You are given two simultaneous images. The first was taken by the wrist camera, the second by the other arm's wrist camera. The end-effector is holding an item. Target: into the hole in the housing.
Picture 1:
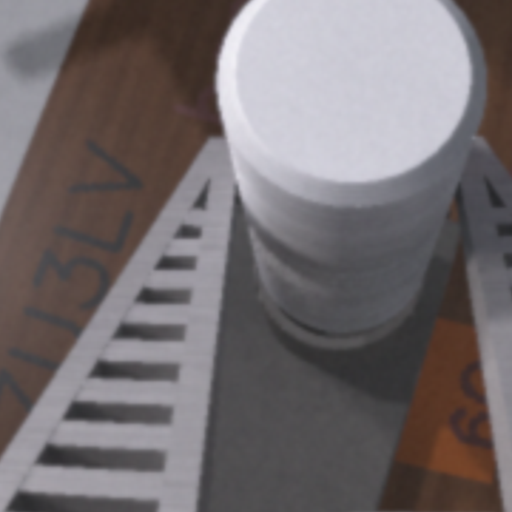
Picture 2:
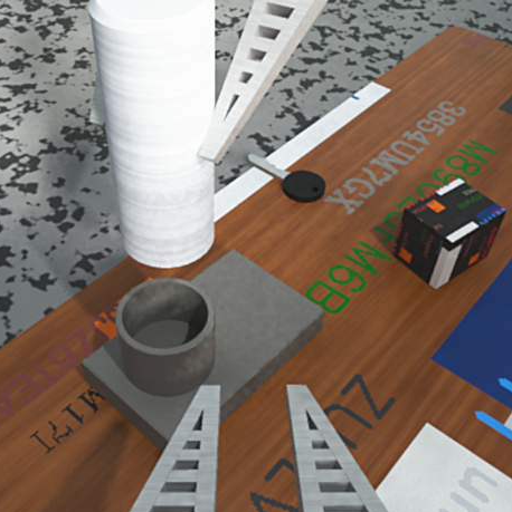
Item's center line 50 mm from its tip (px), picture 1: (347, 154)
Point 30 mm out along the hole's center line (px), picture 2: (160, 251)
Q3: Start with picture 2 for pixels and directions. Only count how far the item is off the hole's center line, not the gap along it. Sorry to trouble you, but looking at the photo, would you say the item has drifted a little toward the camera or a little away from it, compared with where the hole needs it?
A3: away
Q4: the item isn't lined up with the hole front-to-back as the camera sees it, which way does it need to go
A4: forward, toward the camera
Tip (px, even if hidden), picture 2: (168, 238)
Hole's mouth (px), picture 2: (165, 313)
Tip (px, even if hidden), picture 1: (341, 251)
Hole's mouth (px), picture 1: (340, 265)
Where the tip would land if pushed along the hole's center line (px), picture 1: (339, 290)
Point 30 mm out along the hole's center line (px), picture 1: (342, 225)
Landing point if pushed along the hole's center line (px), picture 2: (172, 303)
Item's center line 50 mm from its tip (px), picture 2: (158, 98)
